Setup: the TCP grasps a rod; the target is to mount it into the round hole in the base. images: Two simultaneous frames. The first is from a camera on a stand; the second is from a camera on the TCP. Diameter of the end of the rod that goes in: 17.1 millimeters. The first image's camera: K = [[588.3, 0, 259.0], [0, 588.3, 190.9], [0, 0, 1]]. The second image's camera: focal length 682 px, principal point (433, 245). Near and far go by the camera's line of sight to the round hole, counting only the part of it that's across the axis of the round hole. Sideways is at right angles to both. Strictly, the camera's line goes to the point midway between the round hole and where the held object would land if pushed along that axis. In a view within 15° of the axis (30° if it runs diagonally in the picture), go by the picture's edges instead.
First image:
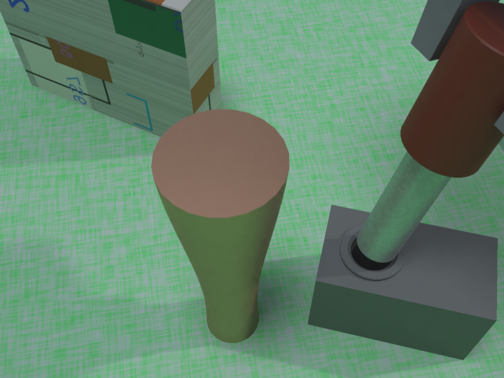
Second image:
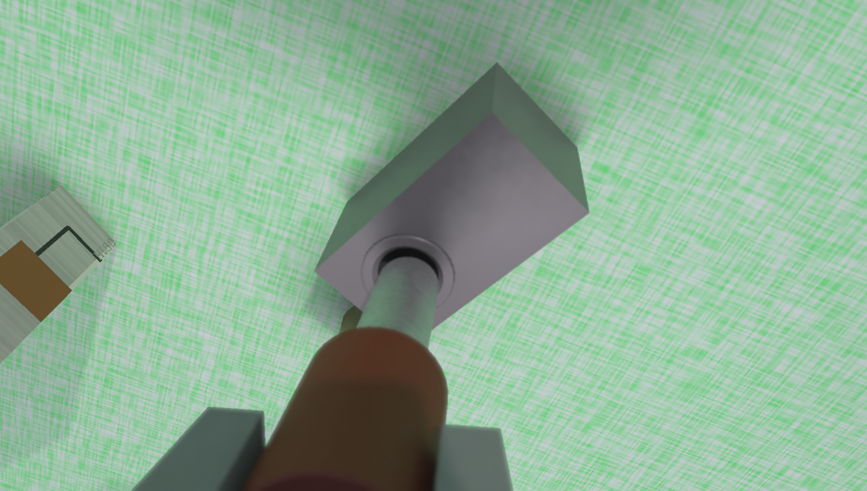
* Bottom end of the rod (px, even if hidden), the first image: (376, 245)
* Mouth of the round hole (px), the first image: (372, 249)
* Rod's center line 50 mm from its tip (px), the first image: (430, 161)
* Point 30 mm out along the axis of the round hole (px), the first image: (386, 209)
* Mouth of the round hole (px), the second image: (407, 277)
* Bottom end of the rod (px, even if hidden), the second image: (408, 285)
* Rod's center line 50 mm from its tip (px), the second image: (382, 372)
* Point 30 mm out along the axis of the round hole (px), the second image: (390, 344)
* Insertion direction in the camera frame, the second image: [0.11, -0.51, 0.85]
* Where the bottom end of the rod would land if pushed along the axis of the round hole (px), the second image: (410, 276)
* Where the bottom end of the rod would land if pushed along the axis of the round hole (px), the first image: (374, 251)
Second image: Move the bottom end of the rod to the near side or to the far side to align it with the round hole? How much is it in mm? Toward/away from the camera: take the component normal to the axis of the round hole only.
Far side, 0.5 mm
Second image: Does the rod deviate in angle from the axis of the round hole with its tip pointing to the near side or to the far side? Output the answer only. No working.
Far side
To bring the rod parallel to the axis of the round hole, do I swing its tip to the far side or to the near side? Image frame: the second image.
Near side
